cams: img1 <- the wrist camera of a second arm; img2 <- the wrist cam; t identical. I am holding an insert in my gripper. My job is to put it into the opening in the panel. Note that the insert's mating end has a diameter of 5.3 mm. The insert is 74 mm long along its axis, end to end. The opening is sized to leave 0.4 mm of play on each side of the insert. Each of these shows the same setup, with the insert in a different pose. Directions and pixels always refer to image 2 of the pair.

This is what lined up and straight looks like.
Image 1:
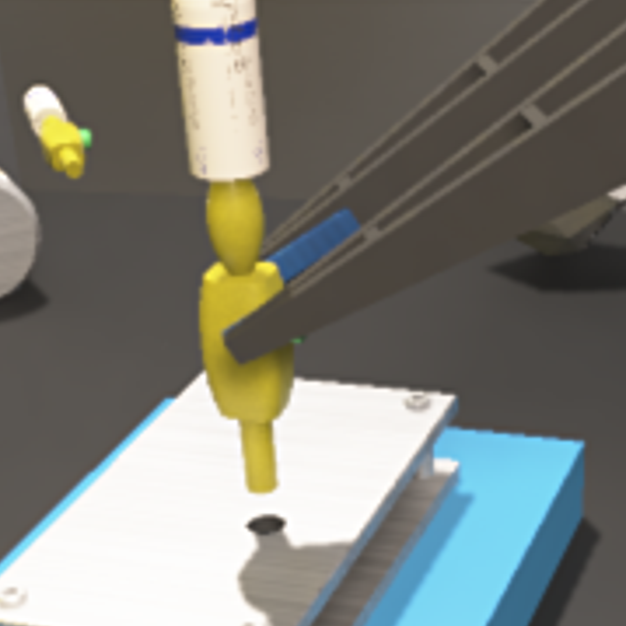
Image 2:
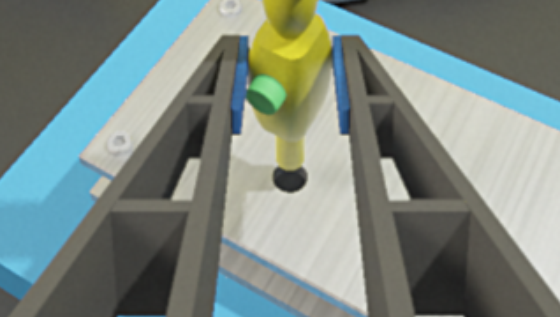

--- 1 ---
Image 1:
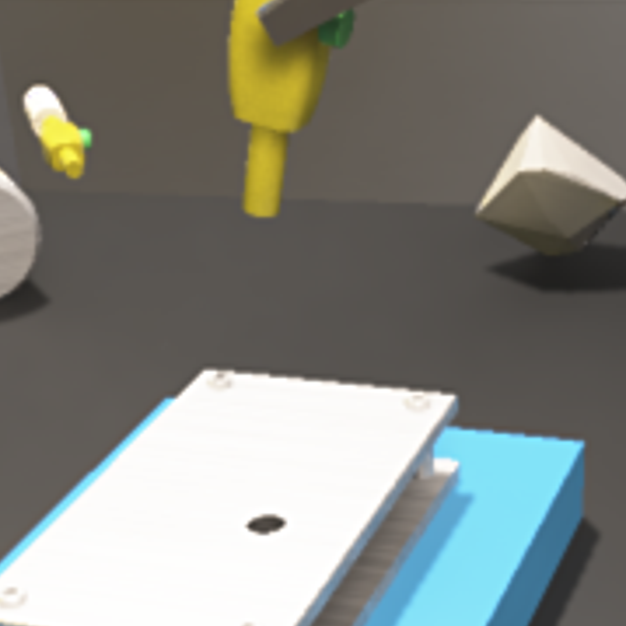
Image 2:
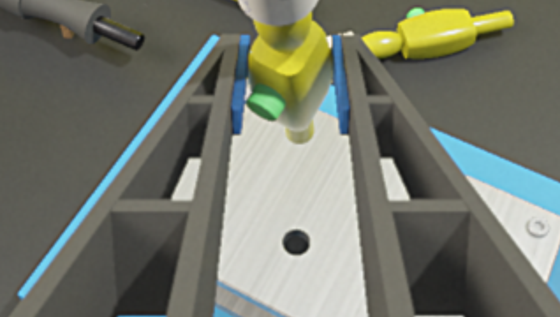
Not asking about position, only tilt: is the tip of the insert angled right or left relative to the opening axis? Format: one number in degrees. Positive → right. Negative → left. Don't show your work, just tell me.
+3.5
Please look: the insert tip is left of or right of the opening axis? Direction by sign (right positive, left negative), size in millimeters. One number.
0
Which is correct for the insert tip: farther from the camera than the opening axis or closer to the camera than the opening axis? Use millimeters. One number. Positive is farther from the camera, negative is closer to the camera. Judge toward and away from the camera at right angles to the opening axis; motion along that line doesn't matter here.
-4
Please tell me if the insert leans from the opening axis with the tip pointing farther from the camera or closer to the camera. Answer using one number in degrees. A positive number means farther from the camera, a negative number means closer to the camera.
+11.5
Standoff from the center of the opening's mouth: 50 mm
